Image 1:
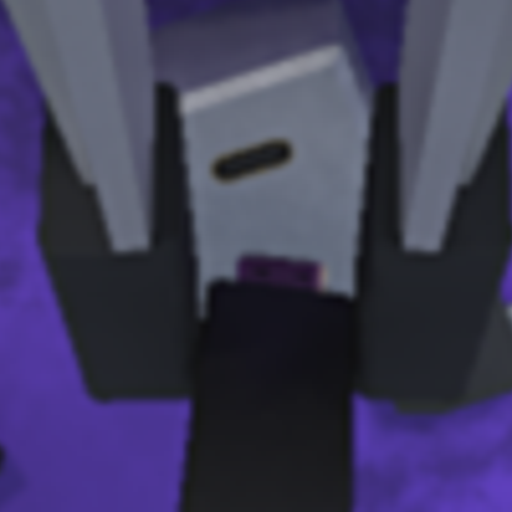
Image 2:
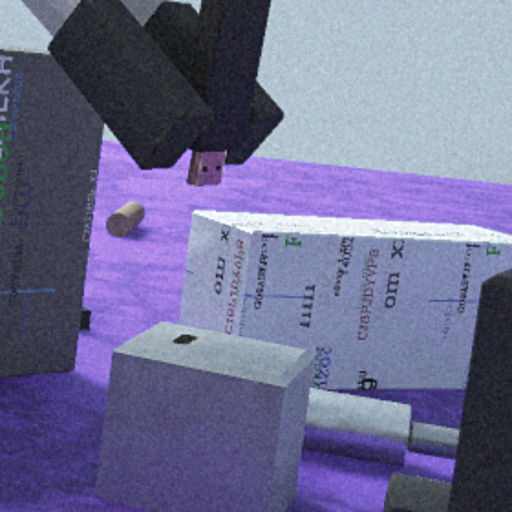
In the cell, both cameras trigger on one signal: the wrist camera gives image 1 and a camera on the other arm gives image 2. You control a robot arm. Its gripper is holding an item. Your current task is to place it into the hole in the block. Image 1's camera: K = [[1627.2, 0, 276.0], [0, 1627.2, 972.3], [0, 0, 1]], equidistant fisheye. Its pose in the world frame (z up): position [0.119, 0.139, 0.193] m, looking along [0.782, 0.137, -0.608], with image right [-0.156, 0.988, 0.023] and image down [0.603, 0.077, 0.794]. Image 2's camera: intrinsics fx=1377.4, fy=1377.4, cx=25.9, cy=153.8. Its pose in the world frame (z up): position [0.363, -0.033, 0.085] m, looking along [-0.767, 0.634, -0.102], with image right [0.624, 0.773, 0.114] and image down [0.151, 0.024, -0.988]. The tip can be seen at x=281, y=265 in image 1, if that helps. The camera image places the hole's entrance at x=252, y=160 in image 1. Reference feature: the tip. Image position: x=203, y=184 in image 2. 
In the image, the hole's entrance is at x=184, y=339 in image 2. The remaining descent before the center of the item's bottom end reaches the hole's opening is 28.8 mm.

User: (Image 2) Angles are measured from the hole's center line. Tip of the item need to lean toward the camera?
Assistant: Yes

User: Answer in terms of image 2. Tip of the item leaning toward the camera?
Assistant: No

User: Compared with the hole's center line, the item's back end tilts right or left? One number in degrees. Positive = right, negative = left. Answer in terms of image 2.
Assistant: 3

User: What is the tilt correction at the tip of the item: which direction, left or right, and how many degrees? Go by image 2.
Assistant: Right, 3°

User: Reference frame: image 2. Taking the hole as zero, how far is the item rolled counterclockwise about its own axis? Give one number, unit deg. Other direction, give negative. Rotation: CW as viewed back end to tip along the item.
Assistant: -27

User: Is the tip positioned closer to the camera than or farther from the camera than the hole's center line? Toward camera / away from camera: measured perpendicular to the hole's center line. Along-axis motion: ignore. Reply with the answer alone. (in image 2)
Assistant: Farther

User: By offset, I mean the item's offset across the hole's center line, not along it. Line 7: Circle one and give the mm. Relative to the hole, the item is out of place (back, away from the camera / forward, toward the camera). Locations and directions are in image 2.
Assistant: Back, away from the camera, 3 mm
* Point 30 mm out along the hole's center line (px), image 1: x=255, y=290
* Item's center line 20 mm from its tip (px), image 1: x=272, y=396
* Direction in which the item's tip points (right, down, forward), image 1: [0.04, -0.85, 0.52]
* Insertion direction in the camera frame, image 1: [-0.02, -0.79, 0.61]
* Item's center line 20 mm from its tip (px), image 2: x=222, y=78
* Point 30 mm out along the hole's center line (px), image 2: x=205, y=179
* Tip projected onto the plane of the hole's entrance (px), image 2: x=184, y=335
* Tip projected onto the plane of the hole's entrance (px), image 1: x=274, y=144
